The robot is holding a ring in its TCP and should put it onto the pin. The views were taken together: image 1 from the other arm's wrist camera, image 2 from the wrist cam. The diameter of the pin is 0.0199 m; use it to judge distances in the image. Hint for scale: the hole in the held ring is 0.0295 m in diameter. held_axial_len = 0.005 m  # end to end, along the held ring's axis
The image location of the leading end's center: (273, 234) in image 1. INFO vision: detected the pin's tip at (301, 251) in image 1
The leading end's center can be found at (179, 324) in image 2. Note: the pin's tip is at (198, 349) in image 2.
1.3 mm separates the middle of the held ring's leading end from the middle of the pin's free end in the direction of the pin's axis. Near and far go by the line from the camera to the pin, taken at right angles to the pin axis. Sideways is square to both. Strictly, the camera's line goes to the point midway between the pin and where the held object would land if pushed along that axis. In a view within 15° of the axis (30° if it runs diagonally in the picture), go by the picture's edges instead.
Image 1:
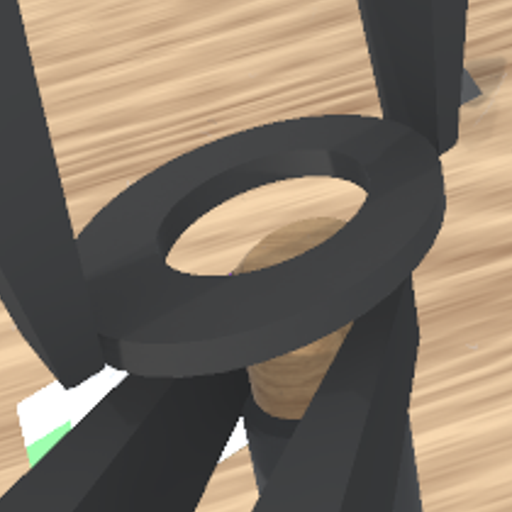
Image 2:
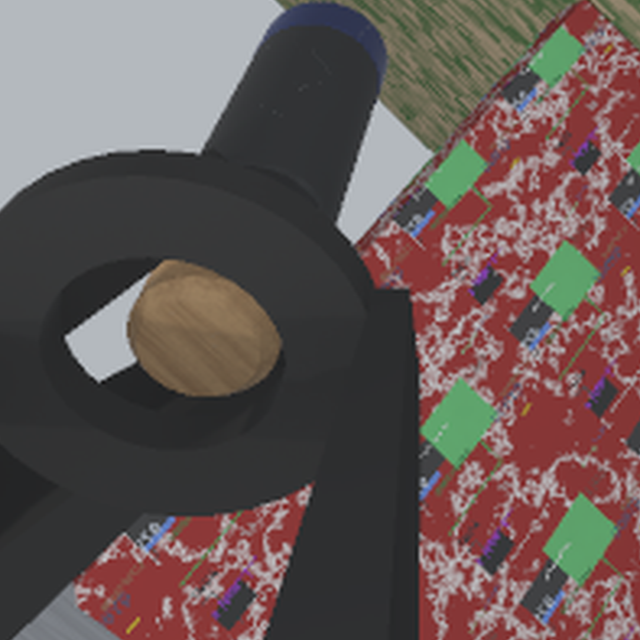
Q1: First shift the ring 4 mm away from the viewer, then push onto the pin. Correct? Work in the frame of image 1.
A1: No. That move goes the wrong way. Move the ring 4 mm toward the viewer. Then push it straight on.
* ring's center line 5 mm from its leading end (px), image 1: (267, 206)
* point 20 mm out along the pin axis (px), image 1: (280, 135)
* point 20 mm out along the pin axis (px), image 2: (136, 491)
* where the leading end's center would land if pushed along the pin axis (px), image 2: (182, 316)
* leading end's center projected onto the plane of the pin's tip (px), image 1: (274, 242)
